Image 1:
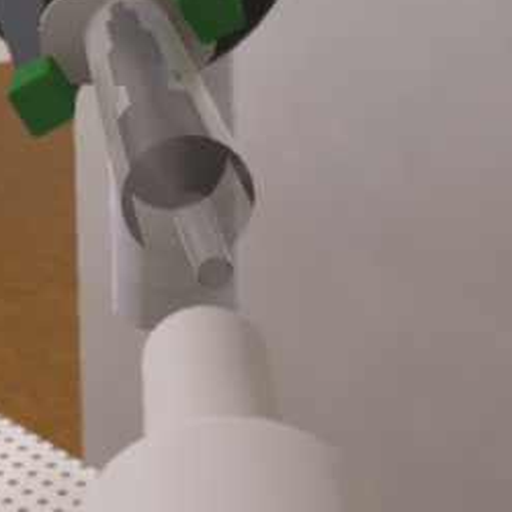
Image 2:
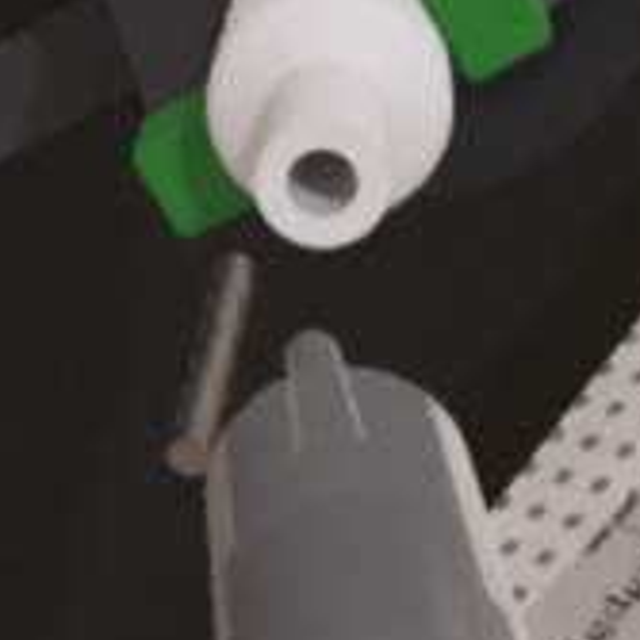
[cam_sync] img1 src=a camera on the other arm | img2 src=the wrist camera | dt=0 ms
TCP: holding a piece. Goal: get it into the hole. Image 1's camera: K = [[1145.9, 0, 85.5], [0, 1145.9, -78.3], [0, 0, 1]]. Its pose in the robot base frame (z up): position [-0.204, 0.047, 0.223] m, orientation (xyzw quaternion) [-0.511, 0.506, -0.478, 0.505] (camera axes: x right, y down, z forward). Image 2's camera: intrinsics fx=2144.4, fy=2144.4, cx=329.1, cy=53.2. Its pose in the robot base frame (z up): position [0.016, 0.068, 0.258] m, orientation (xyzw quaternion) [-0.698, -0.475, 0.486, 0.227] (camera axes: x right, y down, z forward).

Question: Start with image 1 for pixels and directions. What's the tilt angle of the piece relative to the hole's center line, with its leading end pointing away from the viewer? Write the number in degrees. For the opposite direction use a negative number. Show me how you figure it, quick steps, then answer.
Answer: Leading end at [215, 273]
50 mm back along its center line: [152, 102]
If it were straight, that would be at [184, 73]
The difference has a component of 24.3 px away from the viewer
At about 6.8 px/mm, that's 24.3 / 6.8 = 3.6 mm
Its back end leans asin(3.6 / 50) = 4° that way, so its leading end points toward the viewer
Final answer: -4
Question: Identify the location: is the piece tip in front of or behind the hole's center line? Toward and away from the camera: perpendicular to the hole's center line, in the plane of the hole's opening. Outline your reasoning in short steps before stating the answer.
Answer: Image 1: leading end at [215, 273], hole at [205, 361]
Image 2: leading end at [312, 356], hole at [322, 183]
Let g be the gap along the axis, d the offset away from image 1's camera, and s the offset to the right in image 1
s ≈ 1.9 mm
In image 1 it looks 7.6 mm out along the axis: 0.58 g - 0.81 d + 0.01 s = 7.6
In image 2 it looks 10.9 mm out along the axis: 0.32 g + 0.85 d + 0.42 s = 10.9
Solving: g = 19.4 mm, d = 4.6 mm
Final answer: behind
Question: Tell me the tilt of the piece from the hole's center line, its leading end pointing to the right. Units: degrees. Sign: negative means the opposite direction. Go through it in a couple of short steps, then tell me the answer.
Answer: Leading end at [215, 273]
50 mm back along its center line: [152, 102]
If it were straight, that would be at [184, 73]
The difference has a component of 36.0 px to the left
At about 7.31 px/mm, that's 36.0 / 7.31 = 4.9 mm
Its back end leans asin(4.9 / 50) = 6° that way, so its leading end points to the right
Final answer: +6
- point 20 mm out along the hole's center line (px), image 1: [189, 229]
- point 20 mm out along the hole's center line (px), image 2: [312, 286]
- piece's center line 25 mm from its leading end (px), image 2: [352, 560]
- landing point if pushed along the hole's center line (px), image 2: [321, 248]
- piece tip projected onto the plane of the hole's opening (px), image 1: [235, 409]
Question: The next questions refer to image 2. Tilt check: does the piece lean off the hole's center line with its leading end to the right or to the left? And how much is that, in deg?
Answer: left, 7°
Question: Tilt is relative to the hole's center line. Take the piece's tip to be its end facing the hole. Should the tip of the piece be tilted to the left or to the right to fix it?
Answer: The tip should be tilted to the right.
